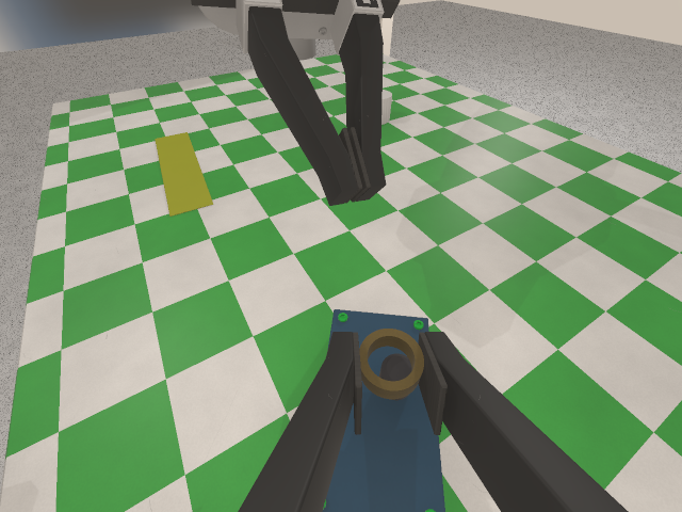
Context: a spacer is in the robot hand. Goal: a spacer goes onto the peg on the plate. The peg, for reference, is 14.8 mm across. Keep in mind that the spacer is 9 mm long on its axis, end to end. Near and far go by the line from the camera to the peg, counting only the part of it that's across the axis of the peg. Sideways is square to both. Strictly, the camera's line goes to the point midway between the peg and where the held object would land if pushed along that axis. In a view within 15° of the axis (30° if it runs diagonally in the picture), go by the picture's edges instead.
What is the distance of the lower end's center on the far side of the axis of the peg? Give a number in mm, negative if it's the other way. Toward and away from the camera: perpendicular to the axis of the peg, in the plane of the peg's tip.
-1.8
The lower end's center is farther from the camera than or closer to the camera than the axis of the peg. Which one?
Closer
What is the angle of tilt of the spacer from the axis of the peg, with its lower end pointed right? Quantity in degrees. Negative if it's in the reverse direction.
2
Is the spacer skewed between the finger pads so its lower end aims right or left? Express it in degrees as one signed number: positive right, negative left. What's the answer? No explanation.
2
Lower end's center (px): (389, 367)
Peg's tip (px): (399, 368)
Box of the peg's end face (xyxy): [386, 356, 412, 382]
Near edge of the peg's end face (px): (396, 380)
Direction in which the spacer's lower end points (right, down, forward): [0.04, 0.68, 0.73]
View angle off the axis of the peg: 24°
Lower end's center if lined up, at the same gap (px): (400, 366)
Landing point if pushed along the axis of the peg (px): (388, 369)
